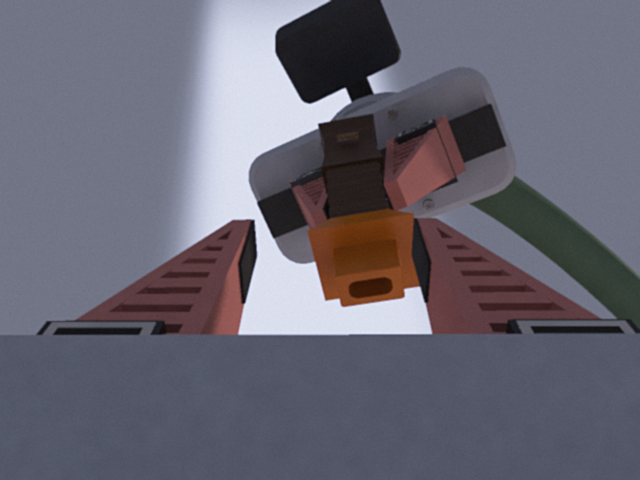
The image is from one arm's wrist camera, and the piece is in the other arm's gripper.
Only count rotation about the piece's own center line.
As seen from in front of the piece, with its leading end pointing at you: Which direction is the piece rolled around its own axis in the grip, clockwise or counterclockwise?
clockwise
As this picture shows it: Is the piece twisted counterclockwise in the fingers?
no
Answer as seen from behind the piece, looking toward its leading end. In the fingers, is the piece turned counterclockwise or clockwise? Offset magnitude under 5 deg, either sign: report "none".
counterclockwise
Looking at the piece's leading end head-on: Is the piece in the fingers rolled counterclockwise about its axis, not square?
no
